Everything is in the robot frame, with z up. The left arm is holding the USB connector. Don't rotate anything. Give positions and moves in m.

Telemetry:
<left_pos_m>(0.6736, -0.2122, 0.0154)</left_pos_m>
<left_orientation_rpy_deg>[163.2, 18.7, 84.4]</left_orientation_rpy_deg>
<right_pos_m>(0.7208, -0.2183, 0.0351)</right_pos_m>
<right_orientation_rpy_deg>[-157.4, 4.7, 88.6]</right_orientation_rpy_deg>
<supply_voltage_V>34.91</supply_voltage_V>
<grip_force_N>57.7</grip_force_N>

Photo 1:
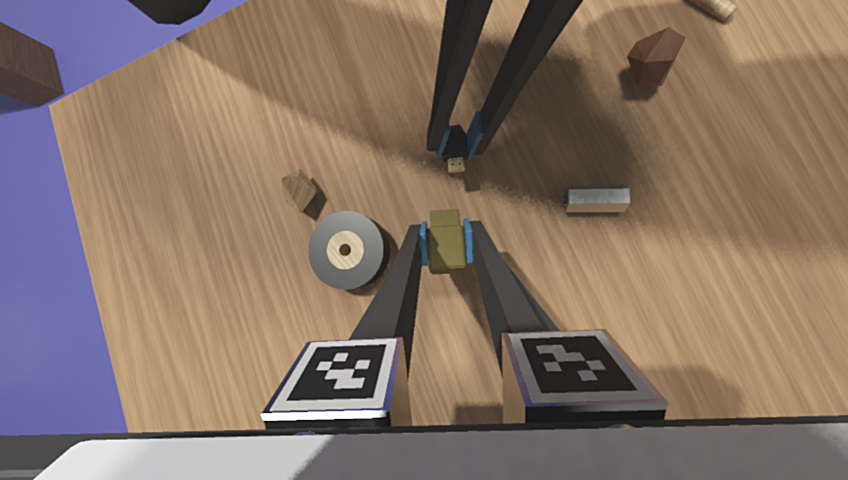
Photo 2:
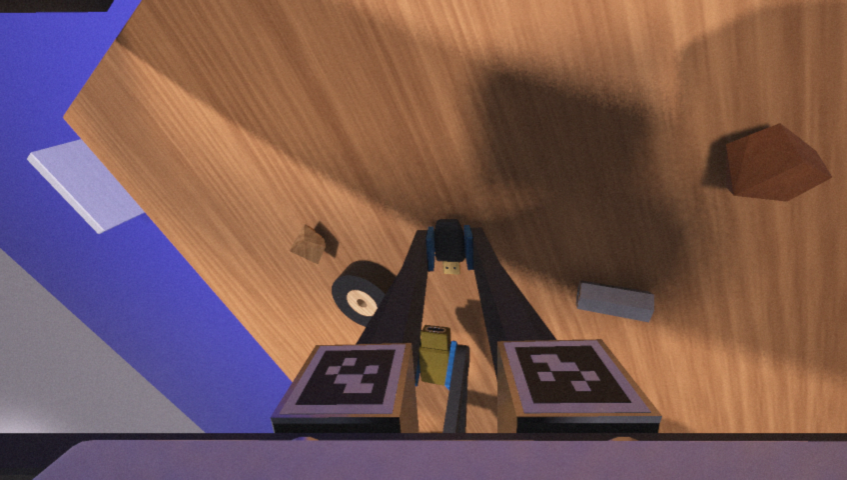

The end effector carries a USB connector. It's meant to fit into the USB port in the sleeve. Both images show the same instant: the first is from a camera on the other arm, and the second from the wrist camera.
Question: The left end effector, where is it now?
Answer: (0.6736, -0.2122, 0.0154)
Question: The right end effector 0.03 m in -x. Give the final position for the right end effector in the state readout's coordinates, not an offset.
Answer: (0.6908, -0.2183, 0.0351)
